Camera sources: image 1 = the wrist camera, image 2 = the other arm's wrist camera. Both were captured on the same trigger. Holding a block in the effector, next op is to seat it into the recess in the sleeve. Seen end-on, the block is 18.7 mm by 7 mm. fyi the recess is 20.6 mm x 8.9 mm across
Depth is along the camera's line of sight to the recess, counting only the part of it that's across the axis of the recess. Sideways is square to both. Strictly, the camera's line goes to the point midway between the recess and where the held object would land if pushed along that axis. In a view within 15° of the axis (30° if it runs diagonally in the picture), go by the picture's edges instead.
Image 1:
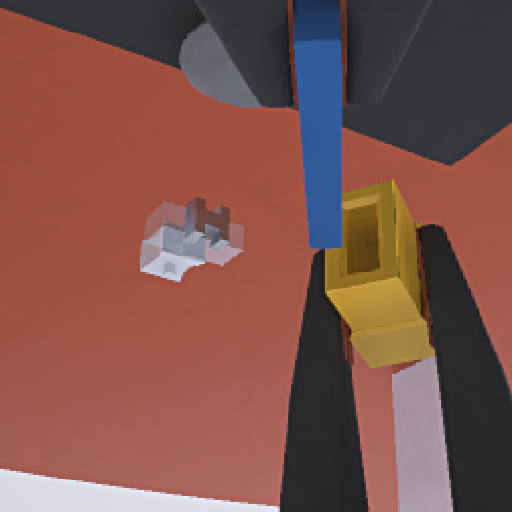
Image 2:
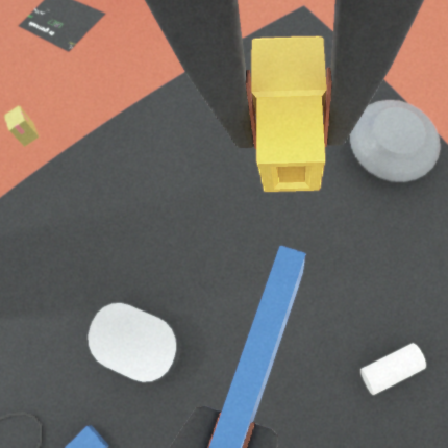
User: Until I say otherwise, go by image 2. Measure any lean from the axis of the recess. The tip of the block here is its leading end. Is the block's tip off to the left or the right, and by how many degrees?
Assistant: The right, 19°
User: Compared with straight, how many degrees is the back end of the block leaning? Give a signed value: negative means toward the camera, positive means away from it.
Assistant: -10°
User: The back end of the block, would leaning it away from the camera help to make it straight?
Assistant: Yes
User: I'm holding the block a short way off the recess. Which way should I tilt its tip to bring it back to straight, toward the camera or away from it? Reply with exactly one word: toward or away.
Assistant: toward
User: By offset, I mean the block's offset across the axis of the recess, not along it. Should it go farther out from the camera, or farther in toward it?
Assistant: Farther out from the camera, 12.1 mm.
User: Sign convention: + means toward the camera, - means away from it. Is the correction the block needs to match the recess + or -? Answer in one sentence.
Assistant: The correction is -.
